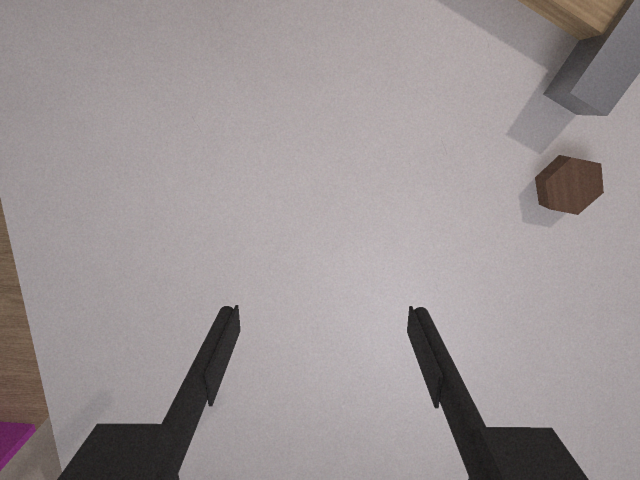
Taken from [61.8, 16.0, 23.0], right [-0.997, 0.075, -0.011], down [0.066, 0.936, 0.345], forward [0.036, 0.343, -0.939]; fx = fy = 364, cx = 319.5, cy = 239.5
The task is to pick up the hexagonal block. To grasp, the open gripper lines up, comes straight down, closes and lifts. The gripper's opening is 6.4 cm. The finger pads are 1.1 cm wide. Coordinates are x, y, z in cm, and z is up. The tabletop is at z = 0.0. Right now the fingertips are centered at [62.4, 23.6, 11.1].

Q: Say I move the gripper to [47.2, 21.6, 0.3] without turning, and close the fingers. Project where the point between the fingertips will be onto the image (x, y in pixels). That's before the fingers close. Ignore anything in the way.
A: [563, 181]

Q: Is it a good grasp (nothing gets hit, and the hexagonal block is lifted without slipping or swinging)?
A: Yes.

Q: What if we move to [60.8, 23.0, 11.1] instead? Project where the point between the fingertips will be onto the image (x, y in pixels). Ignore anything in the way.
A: [364, 302]

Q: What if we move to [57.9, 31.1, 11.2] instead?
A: [436, 460]

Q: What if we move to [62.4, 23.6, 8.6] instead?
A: [323, 288]

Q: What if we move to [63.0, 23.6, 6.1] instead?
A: [312, 265]

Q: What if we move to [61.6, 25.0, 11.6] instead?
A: [346, 358]

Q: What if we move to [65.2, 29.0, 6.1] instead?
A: [281, 356]

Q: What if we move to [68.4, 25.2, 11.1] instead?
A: [177, 360]

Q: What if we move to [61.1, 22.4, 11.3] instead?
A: [357, 290]
